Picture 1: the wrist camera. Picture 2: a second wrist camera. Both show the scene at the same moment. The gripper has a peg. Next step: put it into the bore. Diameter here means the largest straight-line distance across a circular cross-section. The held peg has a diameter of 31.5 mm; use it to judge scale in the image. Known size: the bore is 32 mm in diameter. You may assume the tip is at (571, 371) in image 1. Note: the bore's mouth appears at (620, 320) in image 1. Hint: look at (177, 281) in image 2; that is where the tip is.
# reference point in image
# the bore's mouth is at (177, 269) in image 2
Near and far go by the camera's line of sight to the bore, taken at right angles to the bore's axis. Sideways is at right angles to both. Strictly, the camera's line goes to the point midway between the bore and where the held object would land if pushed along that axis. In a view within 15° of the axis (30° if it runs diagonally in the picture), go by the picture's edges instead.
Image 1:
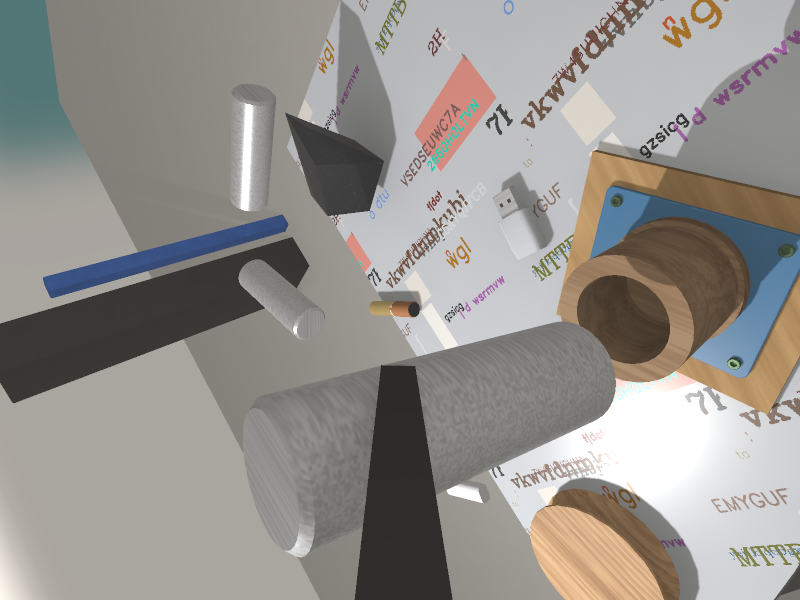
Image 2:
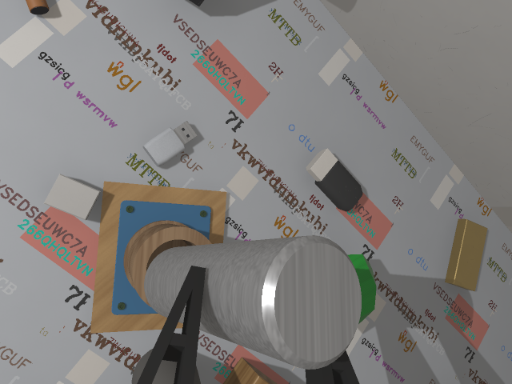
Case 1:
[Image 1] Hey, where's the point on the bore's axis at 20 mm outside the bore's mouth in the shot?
(589, 342)
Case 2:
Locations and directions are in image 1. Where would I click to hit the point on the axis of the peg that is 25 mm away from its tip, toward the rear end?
(517, 390)
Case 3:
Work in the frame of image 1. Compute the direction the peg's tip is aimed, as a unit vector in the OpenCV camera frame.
[0.80, -0.13, 0.58]
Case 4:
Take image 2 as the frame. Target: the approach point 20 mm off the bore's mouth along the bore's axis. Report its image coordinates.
(184, 275)
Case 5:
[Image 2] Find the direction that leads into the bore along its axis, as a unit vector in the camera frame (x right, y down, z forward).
[-0.39, 0.04, 0.92]
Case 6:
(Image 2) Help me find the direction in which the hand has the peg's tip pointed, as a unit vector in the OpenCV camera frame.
[-0.54, 0.15, 0.83]
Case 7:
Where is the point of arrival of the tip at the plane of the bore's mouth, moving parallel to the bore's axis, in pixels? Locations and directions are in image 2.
(167, 271)
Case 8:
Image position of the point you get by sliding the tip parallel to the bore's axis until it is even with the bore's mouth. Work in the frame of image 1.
(619, 334)
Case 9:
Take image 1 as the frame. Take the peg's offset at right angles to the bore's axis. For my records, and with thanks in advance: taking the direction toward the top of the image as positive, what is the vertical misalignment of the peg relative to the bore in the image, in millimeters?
-3.5 mm
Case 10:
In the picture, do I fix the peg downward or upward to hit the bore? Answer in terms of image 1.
Fix it upward in the picture.
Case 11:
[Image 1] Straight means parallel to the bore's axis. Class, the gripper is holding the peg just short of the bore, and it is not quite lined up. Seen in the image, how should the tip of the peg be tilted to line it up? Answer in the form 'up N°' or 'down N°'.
up 11°
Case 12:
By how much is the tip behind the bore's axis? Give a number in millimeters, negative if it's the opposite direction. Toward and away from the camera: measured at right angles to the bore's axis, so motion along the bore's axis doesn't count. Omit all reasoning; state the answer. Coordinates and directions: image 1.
4.1
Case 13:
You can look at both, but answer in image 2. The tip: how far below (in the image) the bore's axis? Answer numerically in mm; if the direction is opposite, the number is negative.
0.7
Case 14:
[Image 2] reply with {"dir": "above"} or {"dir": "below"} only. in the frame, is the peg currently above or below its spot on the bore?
{"dir": "below"}
